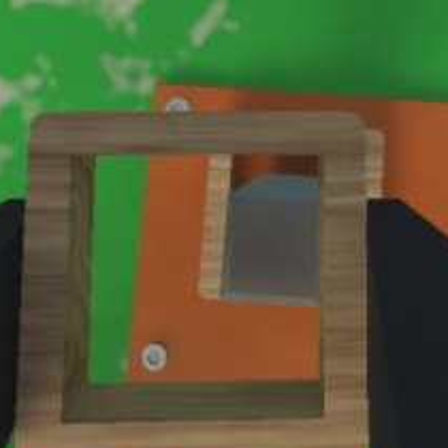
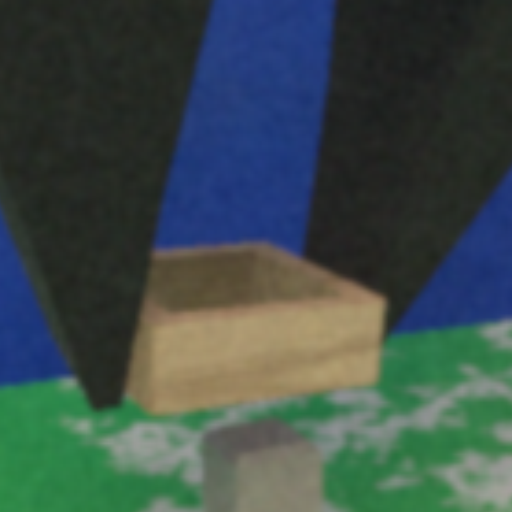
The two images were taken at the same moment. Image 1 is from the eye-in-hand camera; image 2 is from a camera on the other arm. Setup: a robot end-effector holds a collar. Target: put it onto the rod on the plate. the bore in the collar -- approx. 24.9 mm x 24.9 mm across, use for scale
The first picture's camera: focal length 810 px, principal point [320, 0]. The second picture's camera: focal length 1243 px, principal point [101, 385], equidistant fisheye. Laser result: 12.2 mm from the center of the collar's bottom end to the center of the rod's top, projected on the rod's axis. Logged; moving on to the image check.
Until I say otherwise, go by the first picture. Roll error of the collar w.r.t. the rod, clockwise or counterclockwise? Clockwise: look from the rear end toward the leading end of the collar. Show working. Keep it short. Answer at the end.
Across its leading end, its midline runs from [53, 264] to [355, 261]
Matched to the rod, that would run from [54, 253] to [355, 271]
So it's rolled about 4° counterclockwise
So: Counterclockwise
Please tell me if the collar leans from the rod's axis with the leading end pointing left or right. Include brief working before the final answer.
Leading end at [206, 262]
10 mm back along its center line: [197, 282]
If it were straight, that would be at [190, 278]
The difference has a component of 6.7 px right
At about 10.14 px/mm, that's 6.7 / 10.14 = 0.7 mm
Its rear end leans asin(0.7 / 10) = 4° that way, so its leading end points left
So: Left
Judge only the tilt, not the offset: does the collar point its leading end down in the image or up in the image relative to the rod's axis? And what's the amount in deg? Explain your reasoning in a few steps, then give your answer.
Leading end at [206, 262]
10 mm back along its center line: [197, 282]
If it were straight, that would be at [190, 278]
The difference has a component of 4.4 px down in the image
At about 10.6 px/mm, that's 4.4 / 10.6 = 0.4 mm
Its rear end leans asin(0.4 / 10) = 2° that way, so its leading end points up in the image
So: 2° up
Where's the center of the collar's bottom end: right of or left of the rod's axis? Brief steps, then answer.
Leading end at [206, 262], rod at [273, 252]
Gap along the axis ≈ 12.2 mm
Pushed straight on, it lands at [220, 247]
Its miss has a component of 53.0 px left
Scale that way ≈ 7.97 px/mm
Offset = 53.0 / 7.97 = 6.6 mm
So: Left
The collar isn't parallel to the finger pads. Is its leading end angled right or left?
Left
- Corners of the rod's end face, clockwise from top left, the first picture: [235, 206], [317, 212], [312, 298], [228, 292]
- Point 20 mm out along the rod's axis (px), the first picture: [260, 279]
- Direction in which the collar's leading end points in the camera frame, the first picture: [-0.05, 0.13, 0.99]
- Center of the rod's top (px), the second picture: [260, 434]
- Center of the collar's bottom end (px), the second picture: [213, 359]
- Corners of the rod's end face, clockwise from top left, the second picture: [212, 428], [277, 416], [309, 440], [241, 454]
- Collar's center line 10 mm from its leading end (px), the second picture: [216, 288]
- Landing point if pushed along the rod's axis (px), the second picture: [216, 442]
